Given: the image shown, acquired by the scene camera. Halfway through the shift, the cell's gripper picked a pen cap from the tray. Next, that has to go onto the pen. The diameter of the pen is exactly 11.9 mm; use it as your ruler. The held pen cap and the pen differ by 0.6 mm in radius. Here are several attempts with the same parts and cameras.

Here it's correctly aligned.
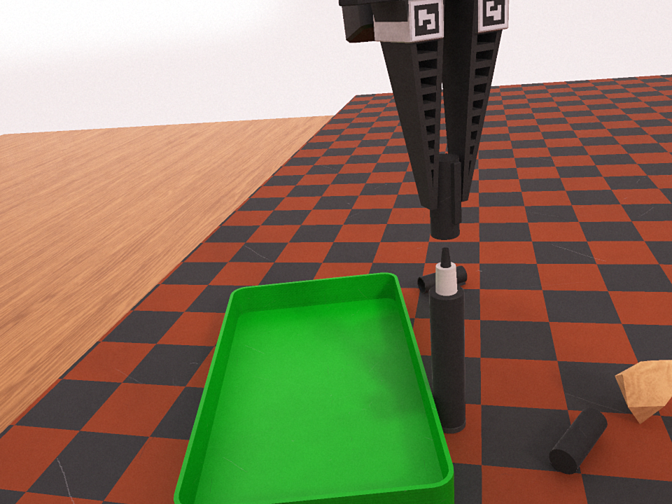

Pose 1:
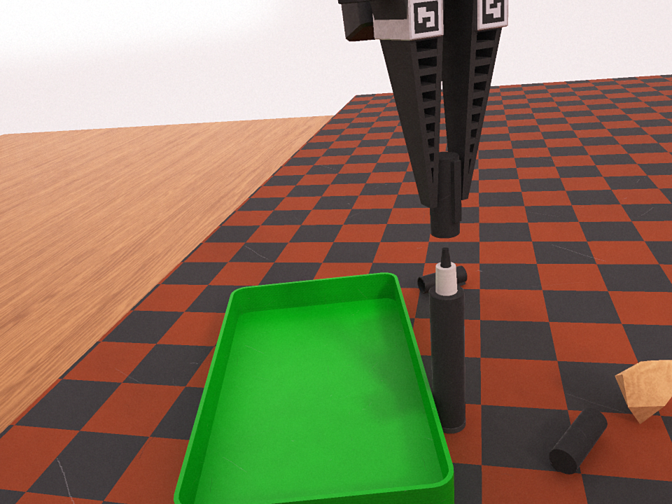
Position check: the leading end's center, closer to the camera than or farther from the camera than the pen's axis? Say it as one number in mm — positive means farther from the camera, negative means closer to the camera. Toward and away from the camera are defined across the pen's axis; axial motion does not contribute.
-0.2
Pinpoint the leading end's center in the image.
(445, 233)

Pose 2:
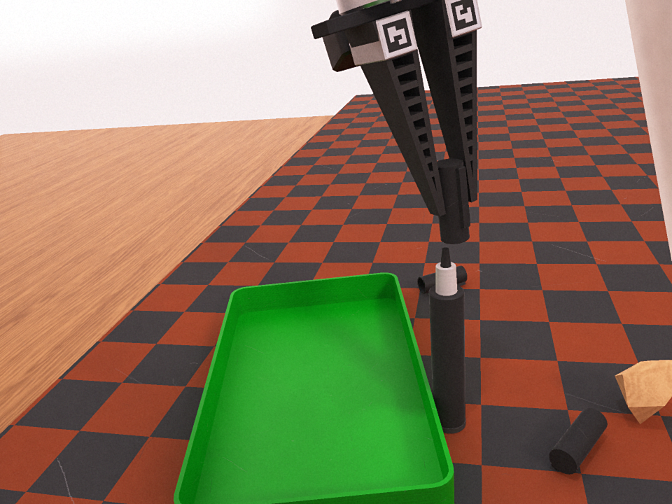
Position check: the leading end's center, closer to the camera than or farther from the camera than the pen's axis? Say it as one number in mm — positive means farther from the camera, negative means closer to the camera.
2.2
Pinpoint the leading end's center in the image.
(455, 238)

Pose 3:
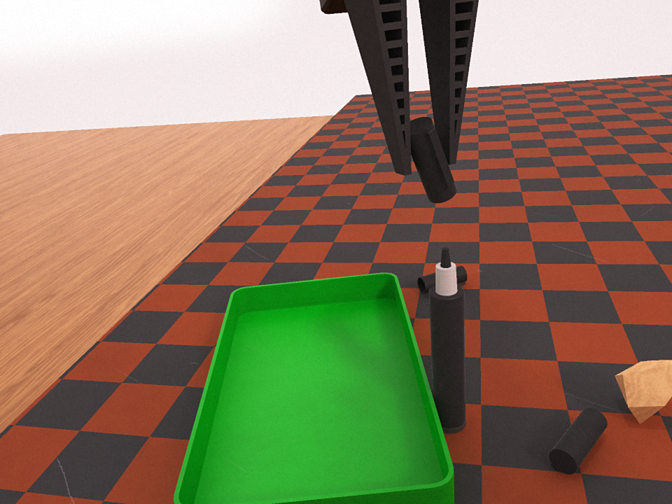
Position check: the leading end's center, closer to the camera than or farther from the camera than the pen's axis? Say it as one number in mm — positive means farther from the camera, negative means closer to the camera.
1.7
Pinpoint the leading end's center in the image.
(442, 194)

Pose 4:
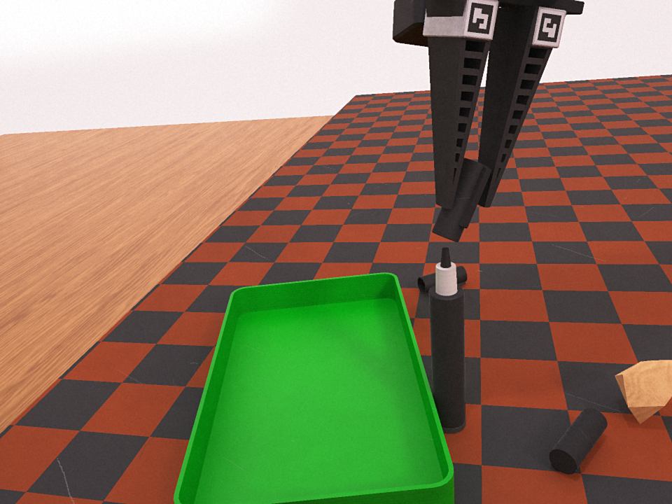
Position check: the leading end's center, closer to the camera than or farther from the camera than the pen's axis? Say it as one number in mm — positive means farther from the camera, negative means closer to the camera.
0.2
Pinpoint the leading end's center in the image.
(444, 237)

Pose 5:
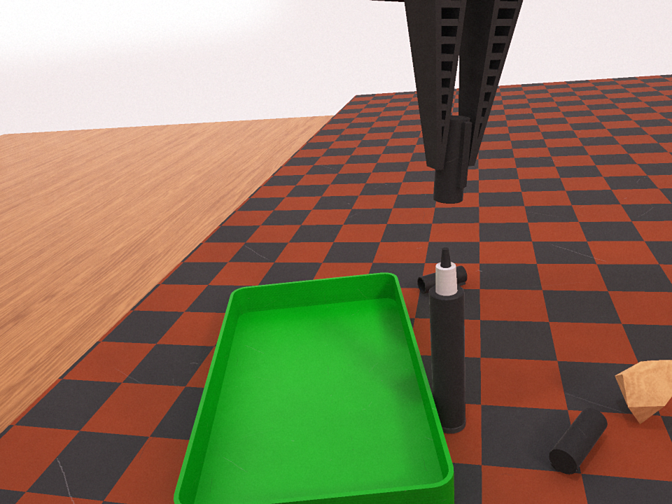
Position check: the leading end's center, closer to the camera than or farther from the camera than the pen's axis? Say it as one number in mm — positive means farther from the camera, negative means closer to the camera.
1.5
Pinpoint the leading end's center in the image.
(447, 199)

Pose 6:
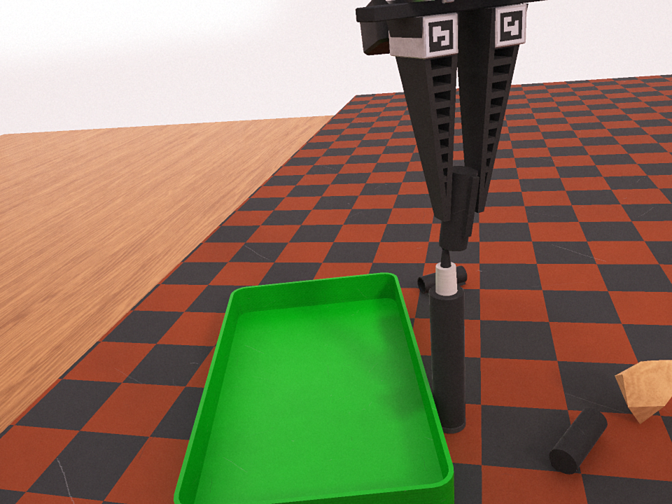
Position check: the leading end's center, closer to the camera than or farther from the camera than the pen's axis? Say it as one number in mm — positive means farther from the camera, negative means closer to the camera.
1.1
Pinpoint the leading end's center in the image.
(452, 245)
